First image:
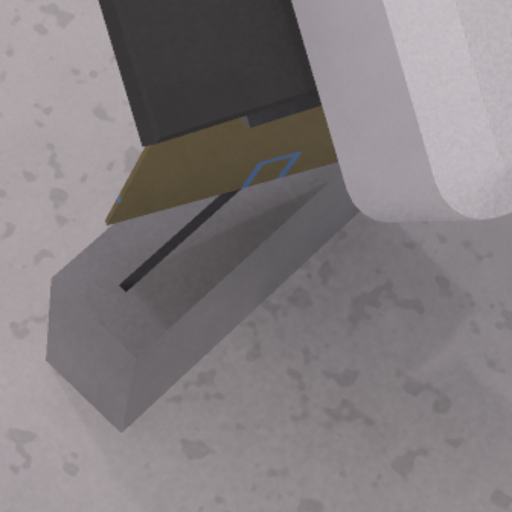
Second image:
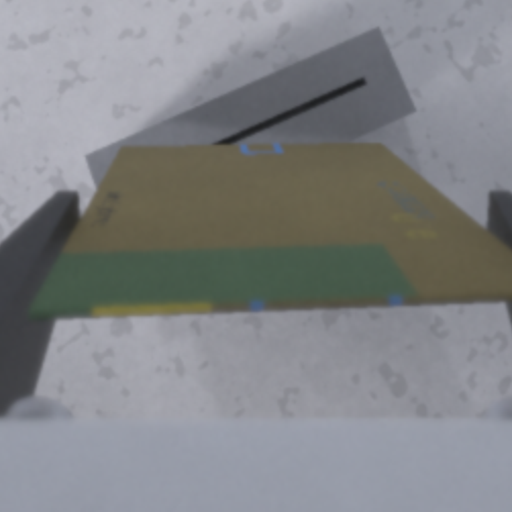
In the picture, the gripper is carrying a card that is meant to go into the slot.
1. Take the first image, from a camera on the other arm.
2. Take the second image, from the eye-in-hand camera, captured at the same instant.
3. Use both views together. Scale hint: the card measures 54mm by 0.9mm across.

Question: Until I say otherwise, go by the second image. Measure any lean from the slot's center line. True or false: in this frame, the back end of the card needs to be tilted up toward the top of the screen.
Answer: True

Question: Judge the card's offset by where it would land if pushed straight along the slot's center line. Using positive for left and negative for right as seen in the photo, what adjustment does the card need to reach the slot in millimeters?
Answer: +1 mm

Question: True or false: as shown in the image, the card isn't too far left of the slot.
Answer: True

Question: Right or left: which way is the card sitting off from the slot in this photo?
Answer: right

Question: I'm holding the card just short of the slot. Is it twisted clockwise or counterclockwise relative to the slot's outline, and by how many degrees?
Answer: Clockwise, 23.2 degrees.

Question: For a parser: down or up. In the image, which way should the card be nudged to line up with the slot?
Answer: up

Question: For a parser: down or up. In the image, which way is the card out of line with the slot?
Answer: down

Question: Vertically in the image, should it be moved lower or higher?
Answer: Higher

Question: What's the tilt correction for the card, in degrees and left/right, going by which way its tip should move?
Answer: 8.2° right

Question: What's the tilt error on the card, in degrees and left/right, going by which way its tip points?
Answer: 8.2° left
